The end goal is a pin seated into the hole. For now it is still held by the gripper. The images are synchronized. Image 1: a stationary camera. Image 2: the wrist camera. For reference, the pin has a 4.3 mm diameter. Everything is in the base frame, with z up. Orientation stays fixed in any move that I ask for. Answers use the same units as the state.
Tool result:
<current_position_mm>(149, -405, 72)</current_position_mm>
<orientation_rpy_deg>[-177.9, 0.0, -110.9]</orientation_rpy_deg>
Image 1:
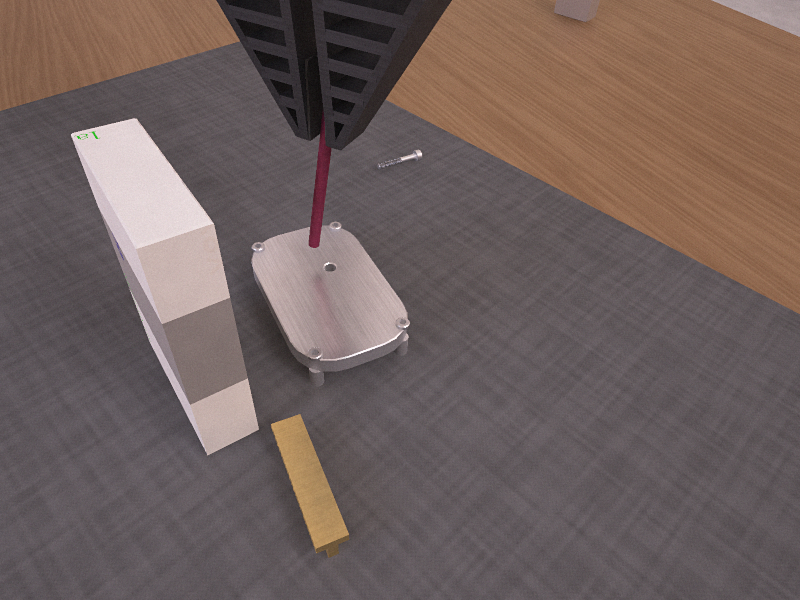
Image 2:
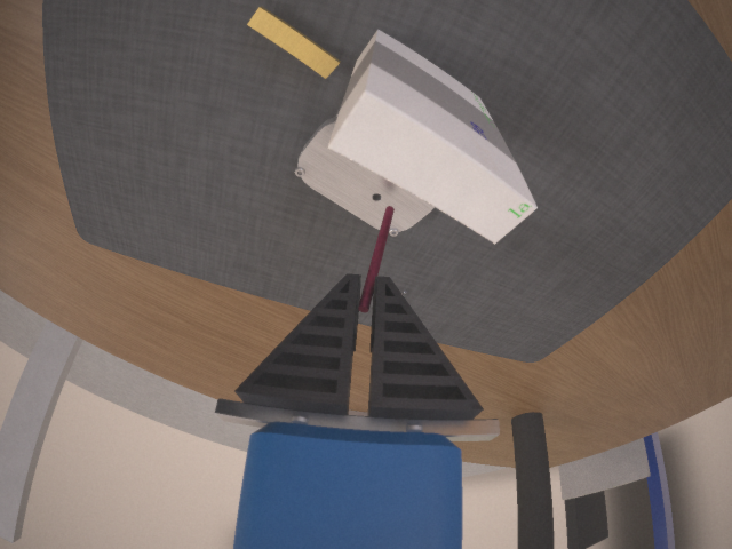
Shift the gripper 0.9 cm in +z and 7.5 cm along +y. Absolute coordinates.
(149, -330, 81)
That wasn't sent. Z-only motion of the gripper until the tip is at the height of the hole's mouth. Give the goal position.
(149, -405, 63)
